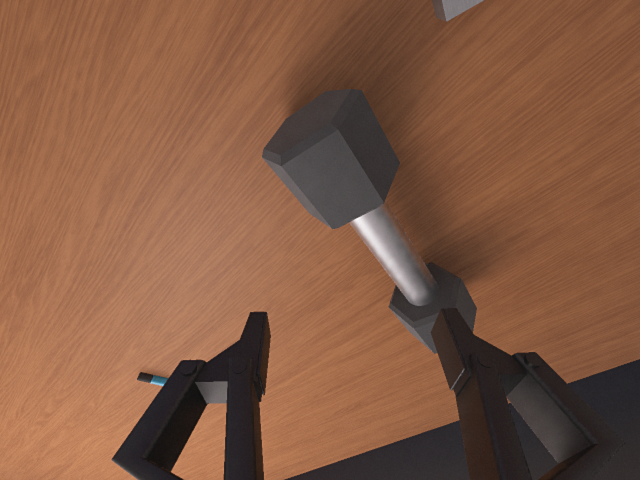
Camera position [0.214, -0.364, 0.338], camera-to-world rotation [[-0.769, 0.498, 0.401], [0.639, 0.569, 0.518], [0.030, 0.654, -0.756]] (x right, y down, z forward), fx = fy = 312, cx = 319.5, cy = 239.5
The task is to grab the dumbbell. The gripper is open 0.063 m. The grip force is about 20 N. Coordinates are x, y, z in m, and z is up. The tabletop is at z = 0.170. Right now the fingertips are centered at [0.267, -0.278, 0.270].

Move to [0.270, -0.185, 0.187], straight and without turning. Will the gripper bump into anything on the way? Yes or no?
Yes

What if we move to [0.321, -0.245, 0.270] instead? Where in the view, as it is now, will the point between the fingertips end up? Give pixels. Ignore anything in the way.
[304, 391]

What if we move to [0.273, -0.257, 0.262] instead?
[366, 331]

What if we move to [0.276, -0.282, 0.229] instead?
[323, 253]
